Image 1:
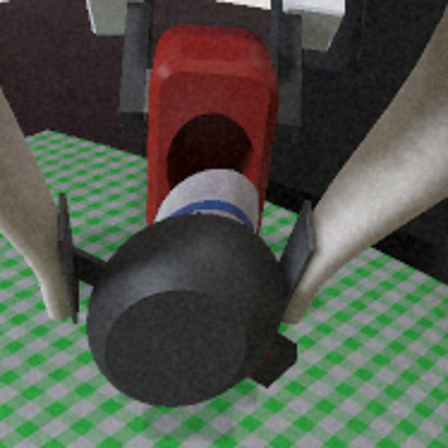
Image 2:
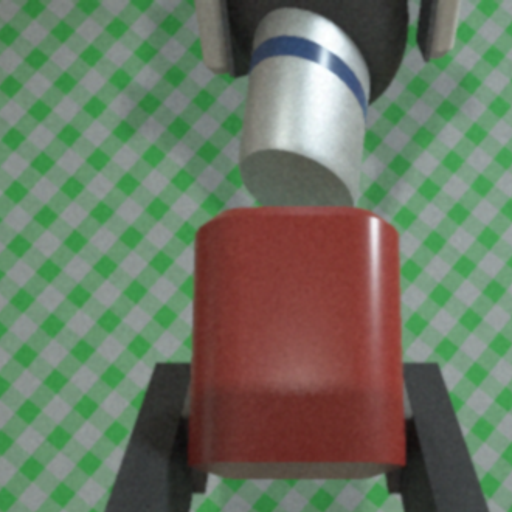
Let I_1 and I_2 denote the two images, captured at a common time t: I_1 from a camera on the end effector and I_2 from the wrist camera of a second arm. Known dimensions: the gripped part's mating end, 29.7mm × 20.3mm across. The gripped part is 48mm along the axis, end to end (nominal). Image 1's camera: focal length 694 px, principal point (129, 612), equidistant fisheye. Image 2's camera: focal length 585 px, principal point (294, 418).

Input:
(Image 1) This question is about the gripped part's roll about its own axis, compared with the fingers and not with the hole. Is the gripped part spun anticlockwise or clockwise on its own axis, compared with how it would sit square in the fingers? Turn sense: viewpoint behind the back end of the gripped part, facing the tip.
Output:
Clockwise

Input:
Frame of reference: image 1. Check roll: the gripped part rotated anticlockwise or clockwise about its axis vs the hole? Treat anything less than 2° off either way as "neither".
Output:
Clockwise

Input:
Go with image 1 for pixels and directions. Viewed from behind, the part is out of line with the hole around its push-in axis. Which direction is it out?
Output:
Clockwise

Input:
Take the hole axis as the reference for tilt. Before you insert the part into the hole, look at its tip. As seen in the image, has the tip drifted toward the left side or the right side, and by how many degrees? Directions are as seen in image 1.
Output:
The right side, 6 degrees

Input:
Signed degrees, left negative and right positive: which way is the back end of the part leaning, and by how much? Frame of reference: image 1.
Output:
-6°

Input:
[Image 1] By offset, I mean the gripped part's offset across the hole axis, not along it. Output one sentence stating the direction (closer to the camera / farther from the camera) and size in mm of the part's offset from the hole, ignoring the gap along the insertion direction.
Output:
The part is 4 mm farther from the camera.

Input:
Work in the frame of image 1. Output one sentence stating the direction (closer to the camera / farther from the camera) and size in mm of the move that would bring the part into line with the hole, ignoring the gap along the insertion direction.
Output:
Move it 4 mm closer to the camera.
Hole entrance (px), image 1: (210, 168)
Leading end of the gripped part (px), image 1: (206, 218)
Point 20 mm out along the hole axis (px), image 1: (210, 207)
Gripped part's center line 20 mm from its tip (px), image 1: (194, 265)
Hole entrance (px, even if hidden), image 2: (294, 278)
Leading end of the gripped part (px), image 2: (298, 192)
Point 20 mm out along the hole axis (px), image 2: (294, 173)
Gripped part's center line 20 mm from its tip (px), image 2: (310, 95)
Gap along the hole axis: 18 mm
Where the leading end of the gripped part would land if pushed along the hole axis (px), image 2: (298, 286)
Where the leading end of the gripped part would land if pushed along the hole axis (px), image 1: (206, 181)
